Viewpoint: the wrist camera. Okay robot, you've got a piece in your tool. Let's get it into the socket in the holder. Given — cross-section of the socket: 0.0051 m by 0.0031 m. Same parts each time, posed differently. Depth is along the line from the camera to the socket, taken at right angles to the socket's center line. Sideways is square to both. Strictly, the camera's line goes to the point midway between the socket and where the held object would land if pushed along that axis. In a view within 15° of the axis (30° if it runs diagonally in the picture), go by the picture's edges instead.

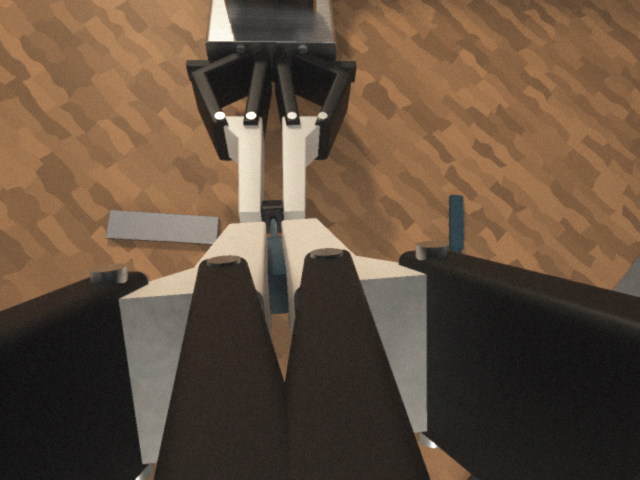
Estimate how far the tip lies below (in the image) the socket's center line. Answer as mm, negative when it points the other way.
-0.2

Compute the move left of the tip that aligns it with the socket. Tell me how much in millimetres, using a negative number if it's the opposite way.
0.0

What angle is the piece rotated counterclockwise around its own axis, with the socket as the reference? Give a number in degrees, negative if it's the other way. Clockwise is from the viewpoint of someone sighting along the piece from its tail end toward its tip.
0

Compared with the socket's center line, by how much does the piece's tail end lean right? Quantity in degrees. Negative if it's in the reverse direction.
0
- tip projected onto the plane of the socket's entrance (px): [273, 222]

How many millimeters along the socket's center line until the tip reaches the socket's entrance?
Can't tell exactly from nearly end-on: about 0 to 9 mm. A side view would settle it.

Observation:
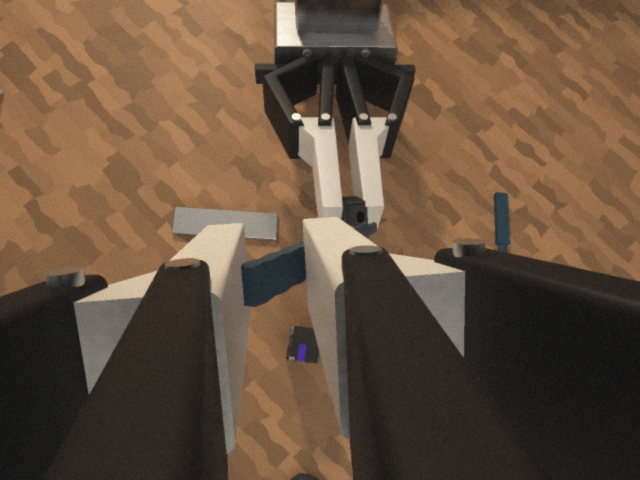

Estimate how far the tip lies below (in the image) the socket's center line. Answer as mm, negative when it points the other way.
1.0

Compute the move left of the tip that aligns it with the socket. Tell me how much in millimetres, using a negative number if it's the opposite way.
1.0

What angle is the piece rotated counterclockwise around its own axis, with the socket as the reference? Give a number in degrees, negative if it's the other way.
0

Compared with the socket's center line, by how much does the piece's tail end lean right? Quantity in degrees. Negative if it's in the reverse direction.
-31
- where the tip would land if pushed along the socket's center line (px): [363, 219]

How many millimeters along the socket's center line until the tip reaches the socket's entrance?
Can't tell exactly from nearly end-on: about 7 to 27 mm. A side view would settle it.

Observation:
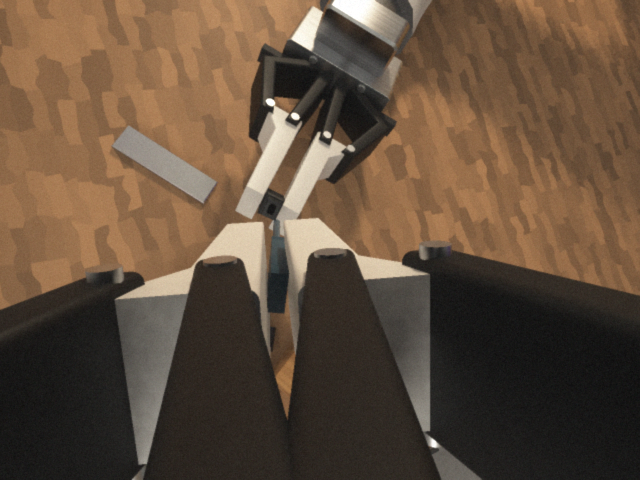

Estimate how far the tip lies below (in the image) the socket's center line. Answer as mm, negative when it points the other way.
3.0

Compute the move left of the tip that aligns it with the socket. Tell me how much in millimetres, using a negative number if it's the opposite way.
1.7

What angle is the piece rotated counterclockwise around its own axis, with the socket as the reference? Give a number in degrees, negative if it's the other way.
19

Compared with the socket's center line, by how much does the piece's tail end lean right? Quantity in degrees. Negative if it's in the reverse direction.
-1
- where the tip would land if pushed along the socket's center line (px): [275, 215]

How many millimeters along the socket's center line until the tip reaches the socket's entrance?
Can't tell exactly from nearly end-on: about 10 to 32 mm. A side view would settle it.

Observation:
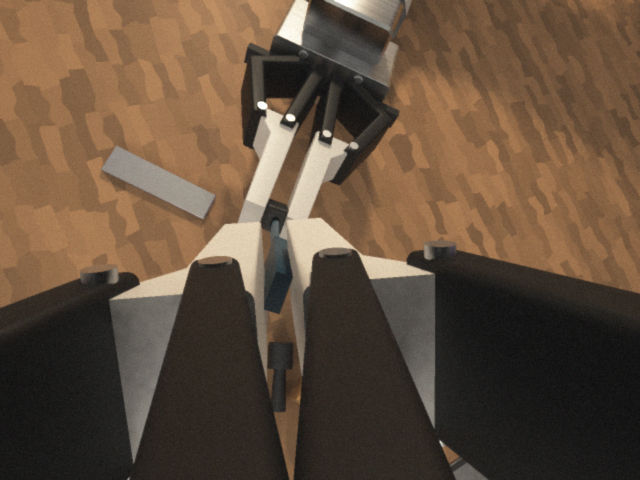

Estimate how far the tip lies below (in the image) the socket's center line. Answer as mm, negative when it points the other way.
-0.1

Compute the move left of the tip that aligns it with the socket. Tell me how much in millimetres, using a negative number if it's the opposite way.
-0.3

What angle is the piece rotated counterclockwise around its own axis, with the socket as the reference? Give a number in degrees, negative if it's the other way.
0

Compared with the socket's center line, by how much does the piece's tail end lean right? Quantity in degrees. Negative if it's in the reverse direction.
0
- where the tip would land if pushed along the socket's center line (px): [274, 223]

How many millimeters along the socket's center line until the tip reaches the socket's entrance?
Can't tell exactly from nearly end-on: about 0 to 12 mm. A side view would settle it.

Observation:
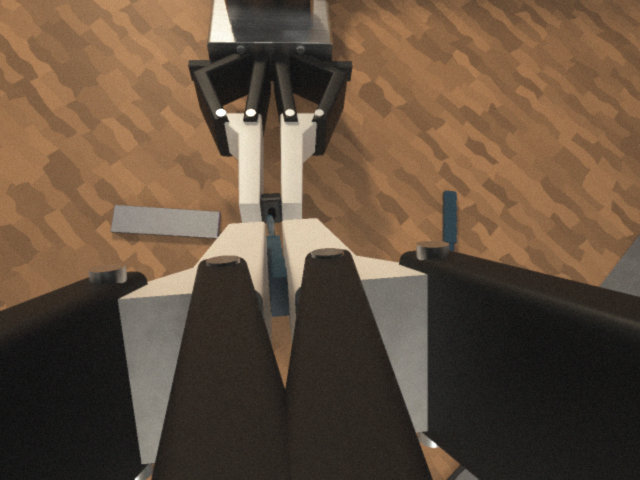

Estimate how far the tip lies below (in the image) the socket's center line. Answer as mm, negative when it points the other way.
0.9

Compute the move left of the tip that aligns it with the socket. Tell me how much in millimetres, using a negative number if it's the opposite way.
-0.9

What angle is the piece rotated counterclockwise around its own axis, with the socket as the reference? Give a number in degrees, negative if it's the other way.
0

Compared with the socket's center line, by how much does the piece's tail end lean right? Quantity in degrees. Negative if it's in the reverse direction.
1
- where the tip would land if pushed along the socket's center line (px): [270, 215]

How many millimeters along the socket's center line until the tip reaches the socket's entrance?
Can't tell exactly from nearly end-on: about 0 to 20 mm. A side view would settle it.

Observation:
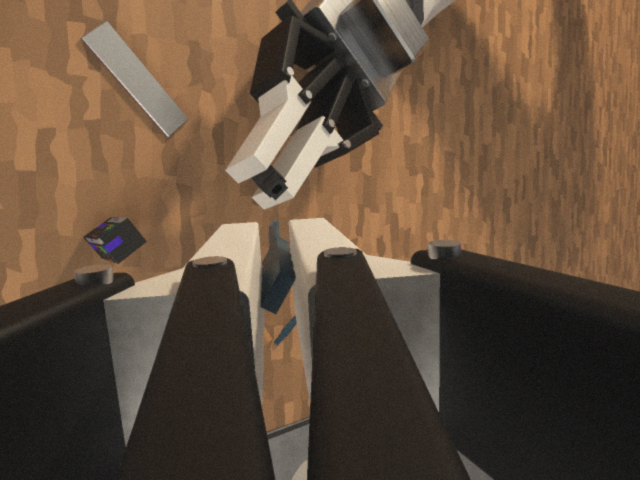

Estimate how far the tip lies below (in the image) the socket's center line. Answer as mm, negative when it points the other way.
6.9

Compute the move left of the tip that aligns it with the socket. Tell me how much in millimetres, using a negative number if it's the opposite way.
-7.5

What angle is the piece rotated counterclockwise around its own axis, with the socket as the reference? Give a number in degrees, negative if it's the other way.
16

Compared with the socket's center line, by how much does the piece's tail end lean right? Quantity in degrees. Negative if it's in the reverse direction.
-11
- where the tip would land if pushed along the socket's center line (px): [261, 206]
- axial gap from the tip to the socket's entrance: 25.3 mm

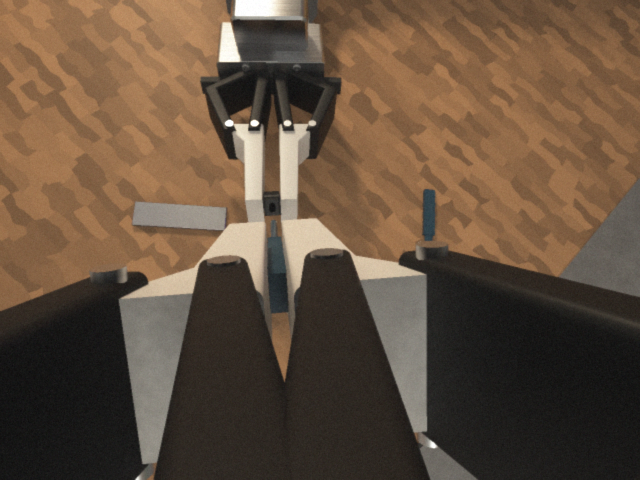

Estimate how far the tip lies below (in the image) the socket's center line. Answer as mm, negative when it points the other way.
0.0

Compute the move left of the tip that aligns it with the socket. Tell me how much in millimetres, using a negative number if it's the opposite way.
0.0

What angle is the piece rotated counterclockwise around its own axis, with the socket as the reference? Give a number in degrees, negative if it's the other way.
0

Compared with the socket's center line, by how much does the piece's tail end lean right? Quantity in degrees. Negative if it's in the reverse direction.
0
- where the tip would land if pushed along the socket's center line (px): [272, 207]

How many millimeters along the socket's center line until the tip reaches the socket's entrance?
Can't tell exactly from nearly end-on: about 39 to 64 mm. A side view would settle it.

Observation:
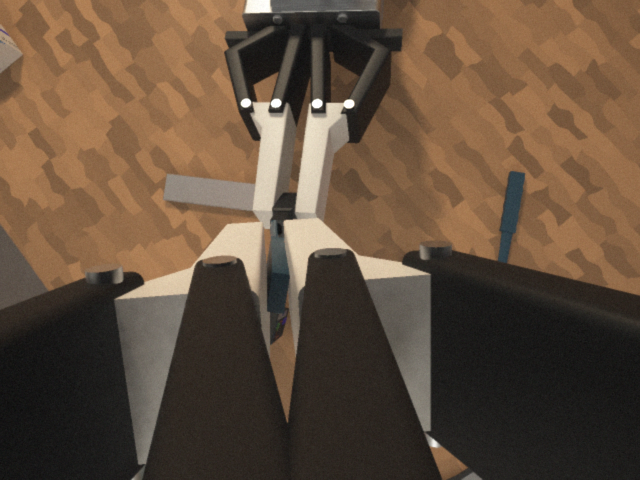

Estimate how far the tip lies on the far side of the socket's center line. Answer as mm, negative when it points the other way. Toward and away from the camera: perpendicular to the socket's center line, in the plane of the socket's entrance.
-3.9

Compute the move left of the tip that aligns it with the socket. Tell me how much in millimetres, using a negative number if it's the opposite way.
-2.4

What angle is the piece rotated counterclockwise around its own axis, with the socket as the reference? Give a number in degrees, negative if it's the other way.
-13

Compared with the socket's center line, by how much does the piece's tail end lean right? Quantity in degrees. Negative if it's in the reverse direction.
6
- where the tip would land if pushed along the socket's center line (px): [277, 219]
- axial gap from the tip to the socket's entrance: 7.2 mm
